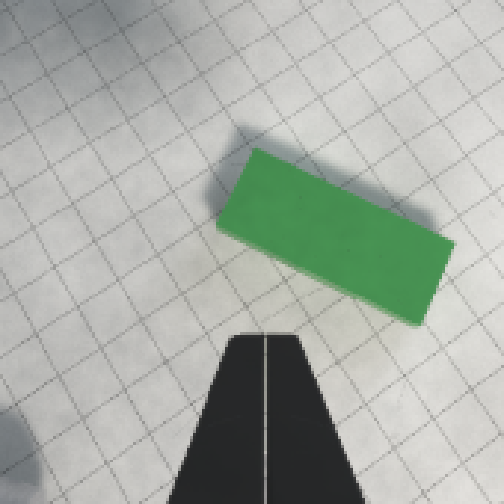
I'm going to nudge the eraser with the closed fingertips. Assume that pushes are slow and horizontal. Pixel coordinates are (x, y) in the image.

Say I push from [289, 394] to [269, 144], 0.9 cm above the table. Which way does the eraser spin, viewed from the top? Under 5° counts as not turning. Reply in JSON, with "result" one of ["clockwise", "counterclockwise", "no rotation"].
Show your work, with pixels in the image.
In the image, it goes mostly up.
The center of mass is at [333, 237].
The push's line passes left of the center of mass.
Pushing up, left of the center of mass, turns it clockwise.
Answer: {"result": "clockwise"}
